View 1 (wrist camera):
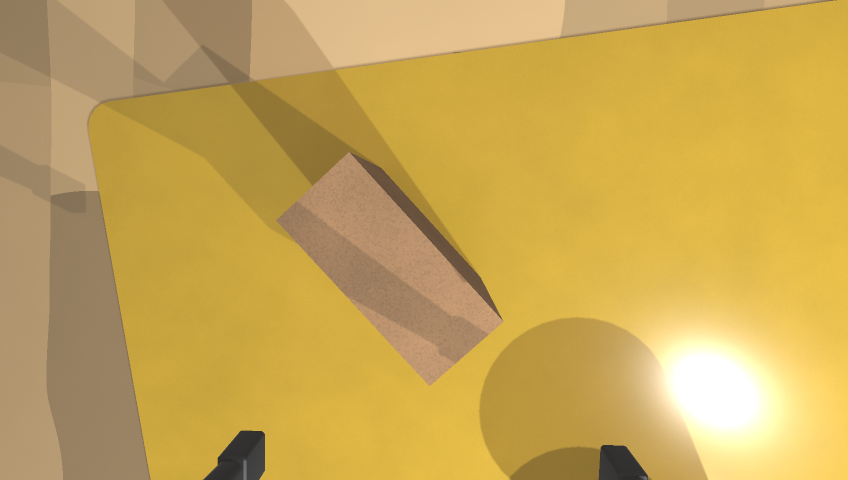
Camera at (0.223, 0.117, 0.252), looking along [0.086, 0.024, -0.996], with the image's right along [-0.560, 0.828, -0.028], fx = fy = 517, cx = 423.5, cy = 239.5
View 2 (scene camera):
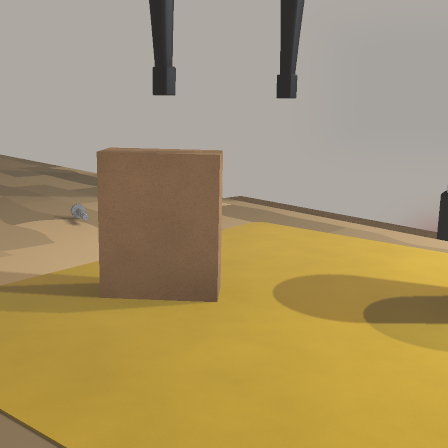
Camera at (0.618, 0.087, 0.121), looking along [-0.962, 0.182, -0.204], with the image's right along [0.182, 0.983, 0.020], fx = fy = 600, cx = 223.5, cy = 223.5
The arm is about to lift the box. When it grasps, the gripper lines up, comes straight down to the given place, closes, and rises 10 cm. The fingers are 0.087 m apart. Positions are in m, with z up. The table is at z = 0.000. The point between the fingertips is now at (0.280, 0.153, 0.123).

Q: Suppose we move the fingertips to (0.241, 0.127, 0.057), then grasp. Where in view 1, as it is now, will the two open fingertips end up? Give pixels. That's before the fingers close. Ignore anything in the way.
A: (319, 248) and (548, 255)

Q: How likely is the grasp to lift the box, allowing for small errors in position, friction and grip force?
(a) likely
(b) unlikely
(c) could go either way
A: c

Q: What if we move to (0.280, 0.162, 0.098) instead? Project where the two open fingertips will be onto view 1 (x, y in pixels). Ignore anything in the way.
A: (314, 426) and (595, 438)

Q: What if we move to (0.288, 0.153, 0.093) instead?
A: (283, 425) and (555, 436)

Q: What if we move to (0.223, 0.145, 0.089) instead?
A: (374, 243) and (651, 252)

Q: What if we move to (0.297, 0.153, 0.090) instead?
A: (271, 442) and (537, 452)

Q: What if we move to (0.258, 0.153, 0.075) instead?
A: (344, 335) and (594, 344)
